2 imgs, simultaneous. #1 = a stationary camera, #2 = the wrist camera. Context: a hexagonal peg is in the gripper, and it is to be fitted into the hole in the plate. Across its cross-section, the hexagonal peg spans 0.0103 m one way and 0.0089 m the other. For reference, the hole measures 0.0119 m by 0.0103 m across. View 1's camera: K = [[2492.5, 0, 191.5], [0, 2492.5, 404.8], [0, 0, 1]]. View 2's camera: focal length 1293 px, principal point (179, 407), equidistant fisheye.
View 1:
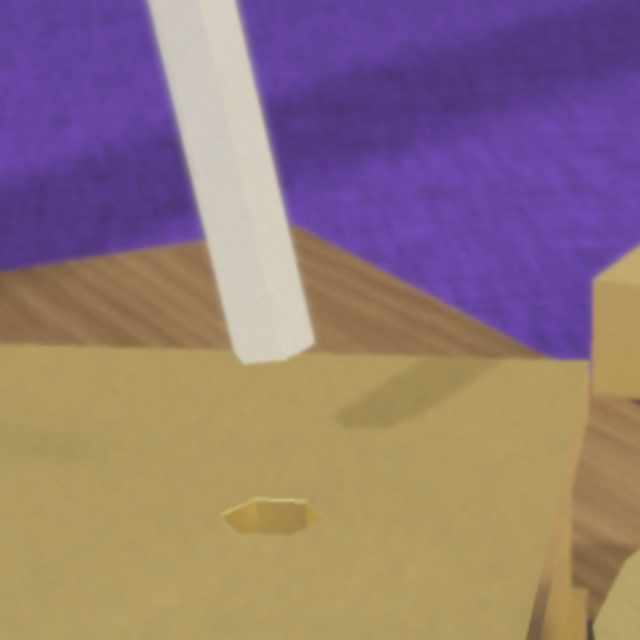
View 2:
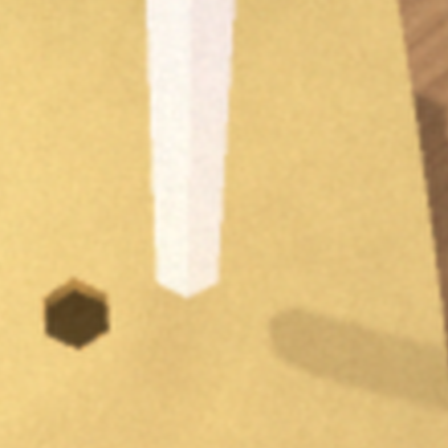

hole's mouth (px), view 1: (272, 516)
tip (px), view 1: (274, 349)
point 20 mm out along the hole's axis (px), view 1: (266, 351)
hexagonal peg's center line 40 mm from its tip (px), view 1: (197, 27)
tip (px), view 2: (187, 267)
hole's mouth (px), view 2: (77, 313)
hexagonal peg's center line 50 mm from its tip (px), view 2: (189, 79)
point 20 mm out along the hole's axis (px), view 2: (75, 281)
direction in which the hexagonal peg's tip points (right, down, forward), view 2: [0.00, 0.33, 0.94]
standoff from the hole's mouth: 15 mm
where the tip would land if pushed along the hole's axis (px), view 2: (180, 291)
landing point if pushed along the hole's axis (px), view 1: (278, 463)
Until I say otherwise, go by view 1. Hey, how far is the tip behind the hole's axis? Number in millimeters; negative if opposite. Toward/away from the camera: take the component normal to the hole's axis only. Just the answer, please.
17
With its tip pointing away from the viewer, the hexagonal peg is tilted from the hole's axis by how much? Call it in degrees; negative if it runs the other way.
0.8
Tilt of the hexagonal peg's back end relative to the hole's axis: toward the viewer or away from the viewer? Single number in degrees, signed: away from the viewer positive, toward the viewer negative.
-0.8
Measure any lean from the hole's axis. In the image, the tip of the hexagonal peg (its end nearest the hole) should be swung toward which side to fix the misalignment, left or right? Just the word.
left
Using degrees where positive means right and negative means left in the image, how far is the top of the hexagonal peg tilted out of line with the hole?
-10.9°
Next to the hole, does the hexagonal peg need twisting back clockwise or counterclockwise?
counterclockwise
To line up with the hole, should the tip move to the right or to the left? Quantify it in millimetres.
left, 1 mm
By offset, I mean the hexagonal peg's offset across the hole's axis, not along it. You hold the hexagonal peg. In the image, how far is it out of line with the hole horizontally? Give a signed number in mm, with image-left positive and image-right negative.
-1 mm
